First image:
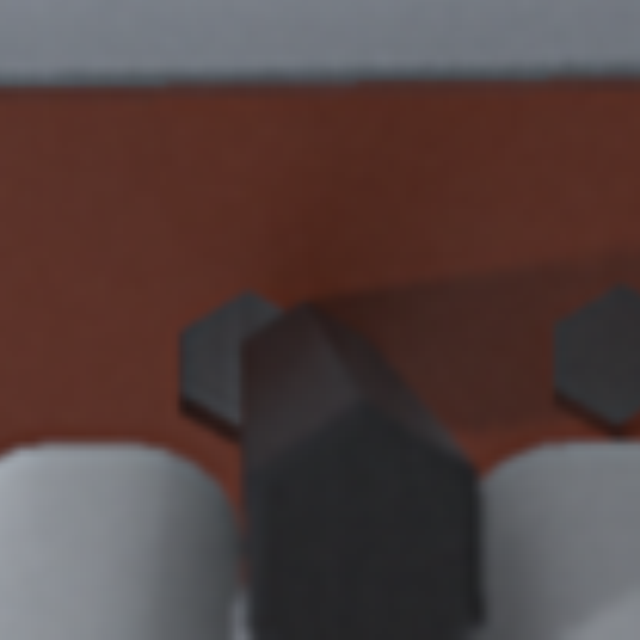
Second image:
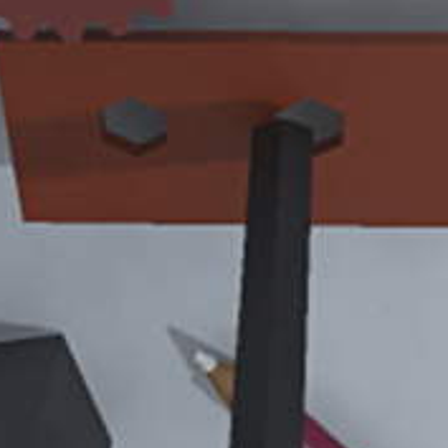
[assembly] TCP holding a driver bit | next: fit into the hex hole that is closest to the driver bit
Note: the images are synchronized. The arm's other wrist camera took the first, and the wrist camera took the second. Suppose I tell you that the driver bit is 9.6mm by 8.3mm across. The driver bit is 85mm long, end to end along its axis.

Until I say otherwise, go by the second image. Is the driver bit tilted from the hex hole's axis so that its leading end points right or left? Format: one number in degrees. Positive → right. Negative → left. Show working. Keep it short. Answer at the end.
Leading end at (283, 135)
30 mm back along its center line: (272, 339)
If it were straight, that would be at (279, 290)
The difference has a component of 7.5 px left
At about 8.61 px/mm, that's 7.5 / 8.61 = 0.9 mm
Its tail end leans asin(0.9 / 30) = 2° that way, so its leading end points right
So: 2
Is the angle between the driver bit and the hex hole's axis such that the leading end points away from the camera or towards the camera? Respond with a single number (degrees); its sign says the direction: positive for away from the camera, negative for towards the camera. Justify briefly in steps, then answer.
If it were straight, the driver bit would be seen about 36° from end-on
It's seen about 54° from end-on
Its tail end leans 54 - 36 = 18° away from the camera, so its leading end points towards the camera
So: -18
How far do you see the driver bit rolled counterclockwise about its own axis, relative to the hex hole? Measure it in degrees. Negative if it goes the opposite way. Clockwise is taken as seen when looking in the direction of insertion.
0
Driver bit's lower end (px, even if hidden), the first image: (304, 379)
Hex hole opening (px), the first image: (248, 371)
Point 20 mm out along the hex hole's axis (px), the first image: (239, 516)
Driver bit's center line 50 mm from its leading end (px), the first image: (330, 455)
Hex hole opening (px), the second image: (310, 129)
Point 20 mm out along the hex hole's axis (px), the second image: (310, 224)
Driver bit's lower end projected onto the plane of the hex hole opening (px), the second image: (283, 128)
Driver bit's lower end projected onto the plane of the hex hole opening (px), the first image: (304, 370)
